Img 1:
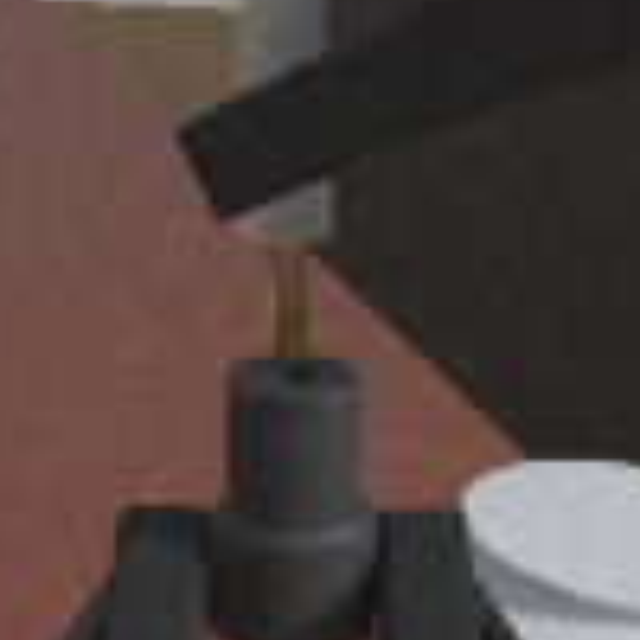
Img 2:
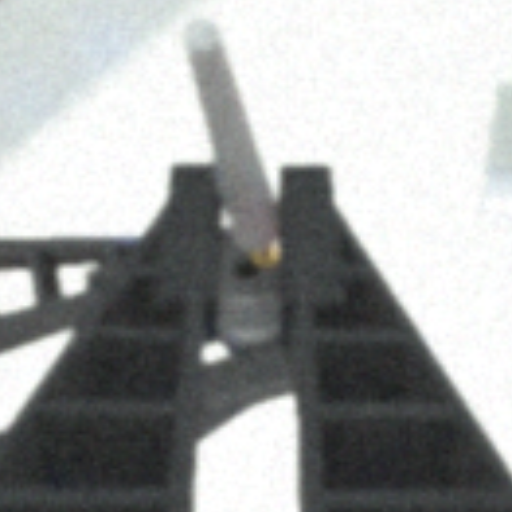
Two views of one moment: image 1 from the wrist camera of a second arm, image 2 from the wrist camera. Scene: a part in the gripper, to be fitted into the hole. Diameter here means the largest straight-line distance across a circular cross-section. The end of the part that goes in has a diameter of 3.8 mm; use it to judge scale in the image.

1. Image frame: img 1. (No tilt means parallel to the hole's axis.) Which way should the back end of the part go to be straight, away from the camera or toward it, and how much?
Away from the camera, 4 degrees.
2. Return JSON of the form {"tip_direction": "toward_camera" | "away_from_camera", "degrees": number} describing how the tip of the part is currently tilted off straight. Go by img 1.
{"tip_direction": "away_from_camera", "degrees": 4}
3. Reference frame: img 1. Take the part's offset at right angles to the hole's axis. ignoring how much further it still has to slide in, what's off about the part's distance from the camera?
it's too far
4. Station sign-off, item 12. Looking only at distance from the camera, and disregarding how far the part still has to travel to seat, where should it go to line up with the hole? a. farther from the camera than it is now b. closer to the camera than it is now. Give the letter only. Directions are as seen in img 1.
b
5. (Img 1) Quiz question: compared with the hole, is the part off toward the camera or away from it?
Away from it
